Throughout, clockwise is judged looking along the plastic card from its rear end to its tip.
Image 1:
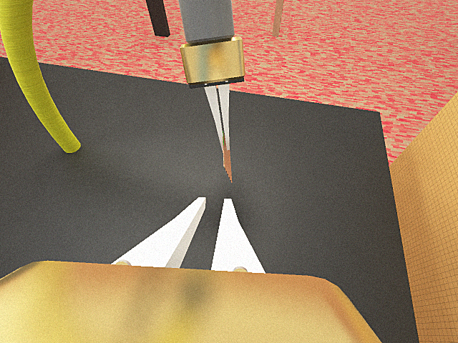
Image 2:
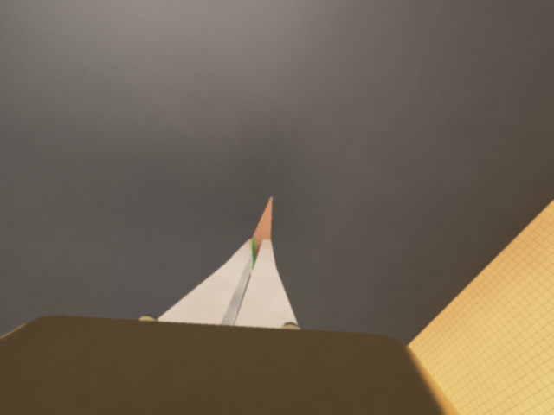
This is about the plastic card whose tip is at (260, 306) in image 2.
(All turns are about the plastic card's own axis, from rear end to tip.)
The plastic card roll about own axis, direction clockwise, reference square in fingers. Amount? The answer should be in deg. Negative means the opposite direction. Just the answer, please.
9
